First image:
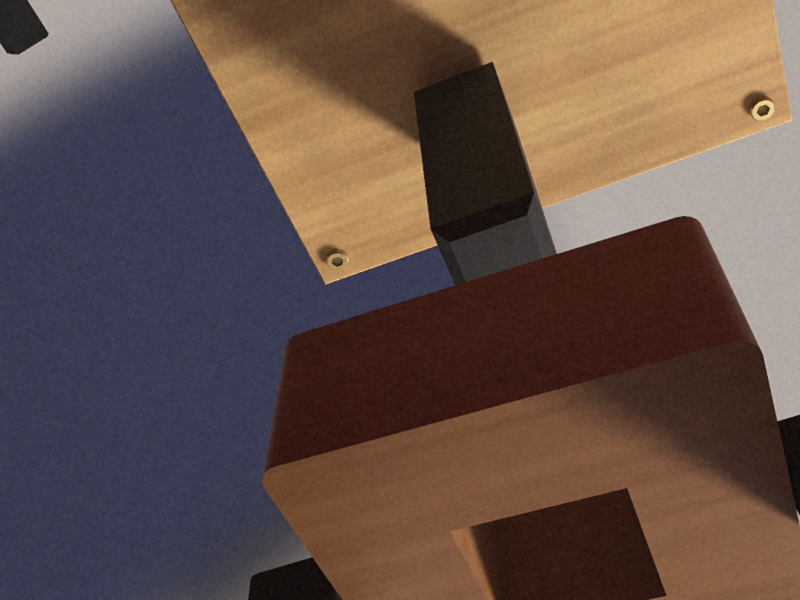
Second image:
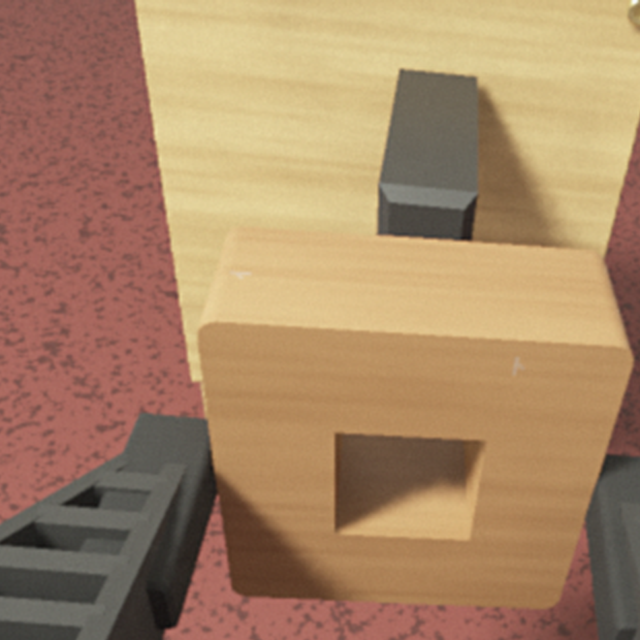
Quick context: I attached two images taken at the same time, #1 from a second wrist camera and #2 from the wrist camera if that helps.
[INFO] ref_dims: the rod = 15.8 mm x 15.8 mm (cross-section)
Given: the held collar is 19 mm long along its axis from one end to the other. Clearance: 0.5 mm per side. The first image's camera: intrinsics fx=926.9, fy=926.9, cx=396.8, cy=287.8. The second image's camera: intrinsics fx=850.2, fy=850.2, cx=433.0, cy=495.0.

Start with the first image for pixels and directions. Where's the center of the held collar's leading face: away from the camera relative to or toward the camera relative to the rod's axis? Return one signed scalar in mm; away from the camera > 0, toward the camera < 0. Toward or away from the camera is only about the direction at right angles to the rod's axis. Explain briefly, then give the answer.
The first image: leading end at [539, 425], rod at [500, 260]
The second image: leading end at [407, 388], rod at [423, 239]
Let g be the gap along the axis, d the offset away from the first image's camera, and s the offset to the right in the first image
s ≈ 0.2 mm
In the first image it looks 19.2 mm out along the axis: 0.56 g + 0.83 d = 19.2
In the second image it looks 19.1 mm out along the axis: 0.48 g - 0.87 d - 0.11 s = 19.1
Solving: g = 36.8 mm, d = -1.7 mm
Answer: -1.7
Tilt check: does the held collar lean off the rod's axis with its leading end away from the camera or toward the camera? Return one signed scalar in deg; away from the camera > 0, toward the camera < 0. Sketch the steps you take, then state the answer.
Leading end at [539, 425]
10 mm back along its center line: [550, 493]
If it were straight, that would be at [555, 492]
The difference has a component of 0.4 px away from the camera
At about 6.53 px/mm, that's 0.4 / 6.53 = 0.1 mm
Its back end leans asin(0.1 / 10) = 1° that way, so its leading end points toward the camera
Answer: -1
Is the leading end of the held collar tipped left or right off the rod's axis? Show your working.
Leading end at [539, 425]
10 mm back along its center line: [550, 493]
If it were straight, that would be at [555, 492]
The difference has a component of 5.0 px left
At about 9.65 px/mm, that's 5.0 / 9.65 = 0.5 mm
Its back end leans asin(0.5 / 10) = 3° that way, so its leading end points right
Answer: right
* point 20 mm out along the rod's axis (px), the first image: [520, 346]
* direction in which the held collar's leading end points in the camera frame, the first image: [0.01, -0.59, 0.81]
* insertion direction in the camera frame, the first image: [-0.03, -0.57, 0.82]
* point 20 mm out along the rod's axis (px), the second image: [417, 308]
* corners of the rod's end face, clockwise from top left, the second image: [389, 202], [464, 209], [456, 275], [386, 268]
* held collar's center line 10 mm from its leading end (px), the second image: [407, 438]
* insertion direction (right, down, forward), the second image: [0.04, -0.71, 0.70]
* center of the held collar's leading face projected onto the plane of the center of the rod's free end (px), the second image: [420, 248]
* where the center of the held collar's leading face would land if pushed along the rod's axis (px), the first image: [499, 251]
